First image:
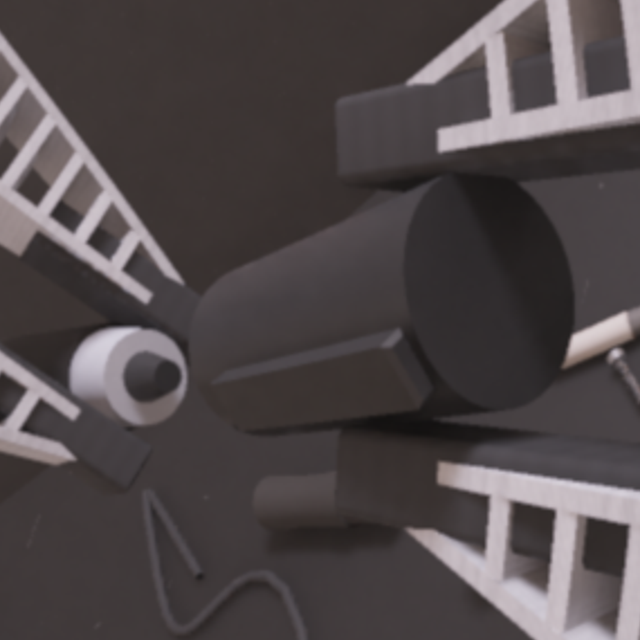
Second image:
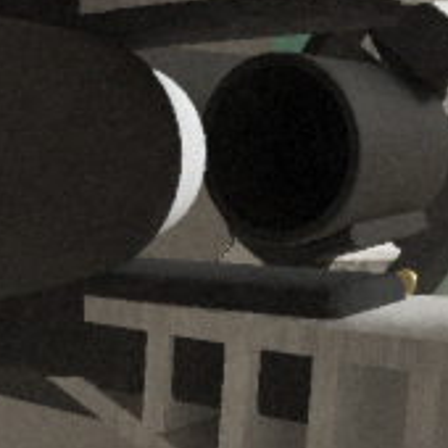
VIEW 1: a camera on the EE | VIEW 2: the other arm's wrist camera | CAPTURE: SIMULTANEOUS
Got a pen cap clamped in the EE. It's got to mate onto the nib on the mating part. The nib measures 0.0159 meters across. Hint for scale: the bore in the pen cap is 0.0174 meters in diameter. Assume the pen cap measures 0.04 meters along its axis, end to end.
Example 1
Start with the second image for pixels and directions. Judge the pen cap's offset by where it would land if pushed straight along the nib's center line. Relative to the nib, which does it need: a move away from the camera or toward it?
away
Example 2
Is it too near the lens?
Yes
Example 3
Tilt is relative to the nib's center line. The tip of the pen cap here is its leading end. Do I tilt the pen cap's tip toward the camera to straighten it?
Yes.
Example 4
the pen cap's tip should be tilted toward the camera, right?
yes
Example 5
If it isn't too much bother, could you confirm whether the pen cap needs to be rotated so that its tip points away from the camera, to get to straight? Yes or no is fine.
No
